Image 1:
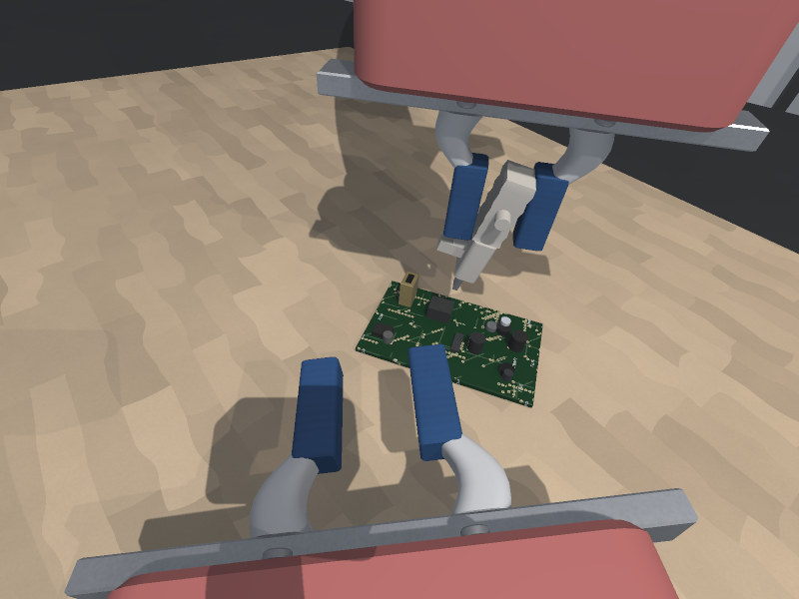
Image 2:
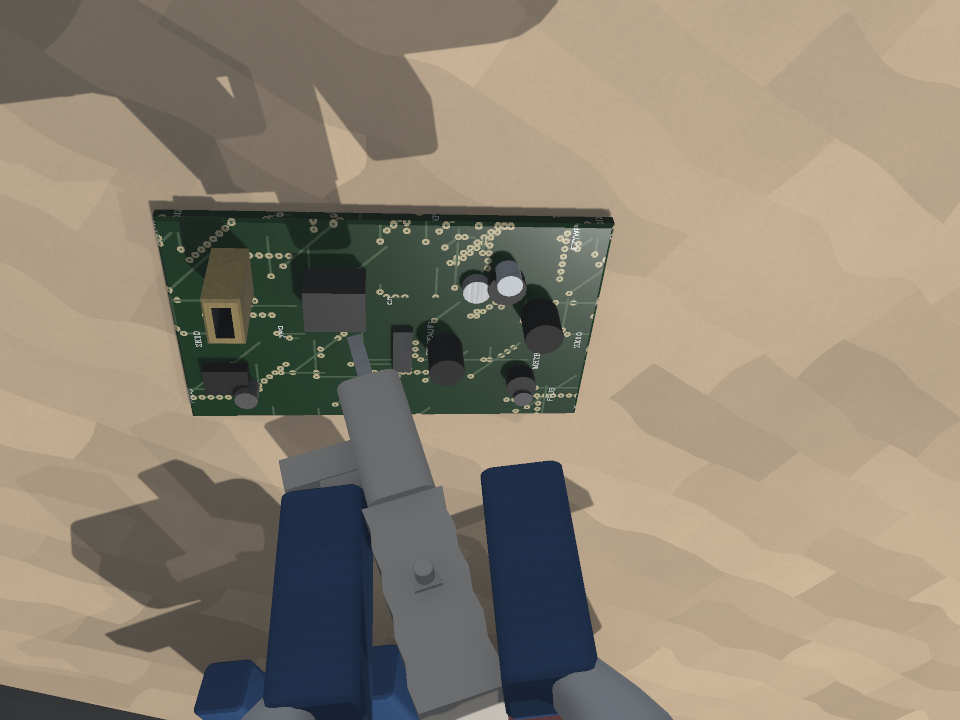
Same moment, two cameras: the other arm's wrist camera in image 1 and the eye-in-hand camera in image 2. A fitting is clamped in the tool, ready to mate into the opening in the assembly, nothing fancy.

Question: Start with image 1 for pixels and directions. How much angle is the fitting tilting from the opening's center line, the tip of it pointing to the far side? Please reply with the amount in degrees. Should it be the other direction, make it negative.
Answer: 7
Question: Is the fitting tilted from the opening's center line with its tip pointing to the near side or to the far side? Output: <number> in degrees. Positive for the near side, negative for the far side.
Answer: -7
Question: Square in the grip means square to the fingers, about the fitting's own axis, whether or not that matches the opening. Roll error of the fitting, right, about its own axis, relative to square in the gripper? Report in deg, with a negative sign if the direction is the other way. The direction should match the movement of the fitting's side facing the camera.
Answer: -1
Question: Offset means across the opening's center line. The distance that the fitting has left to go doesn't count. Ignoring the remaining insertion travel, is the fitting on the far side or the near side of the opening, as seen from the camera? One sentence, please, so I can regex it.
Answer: It is on the near side.
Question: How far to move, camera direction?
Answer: 4.0 mm away from the camera.
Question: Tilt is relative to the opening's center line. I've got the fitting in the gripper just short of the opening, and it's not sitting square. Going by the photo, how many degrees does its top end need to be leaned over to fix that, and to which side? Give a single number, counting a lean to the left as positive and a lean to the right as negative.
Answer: 12°
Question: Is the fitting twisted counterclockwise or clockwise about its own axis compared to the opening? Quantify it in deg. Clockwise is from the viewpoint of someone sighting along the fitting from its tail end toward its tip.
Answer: Counterclockwise, 9 deg
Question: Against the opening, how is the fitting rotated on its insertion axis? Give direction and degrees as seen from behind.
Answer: Anticlockwise 9°
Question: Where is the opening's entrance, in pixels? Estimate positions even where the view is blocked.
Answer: (409, 278)
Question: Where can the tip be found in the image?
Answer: (455, 285)
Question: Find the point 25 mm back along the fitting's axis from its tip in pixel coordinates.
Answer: (480, 243)
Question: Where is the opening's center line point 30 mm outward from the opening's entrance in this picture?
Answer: (417, 217)
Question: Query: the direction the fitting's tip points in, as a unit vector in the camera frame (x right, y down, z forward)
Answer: [-0.25, 0.57, 0.78]
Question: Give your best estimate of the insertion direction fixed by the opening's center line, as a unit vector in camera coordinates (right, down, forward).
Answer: [-0.07, 0.71, 0.70]
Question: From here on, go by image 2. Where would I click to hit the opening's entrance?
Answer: (223, 323)
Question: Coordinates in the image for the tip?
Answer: (356, 346)
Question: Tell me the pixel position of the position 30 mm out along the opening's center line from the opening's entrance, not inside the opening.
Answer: (192, 486)
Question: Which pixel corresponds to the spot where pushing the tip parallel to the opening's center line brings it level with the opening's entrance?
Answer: (357, 328)
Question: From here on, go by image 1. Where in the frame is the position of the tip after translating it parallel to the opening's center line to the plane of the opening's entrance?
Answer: (453, 292)
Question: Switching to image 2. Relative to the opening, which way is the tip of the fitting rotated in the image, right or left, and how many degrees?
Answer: Left, 13 degrees
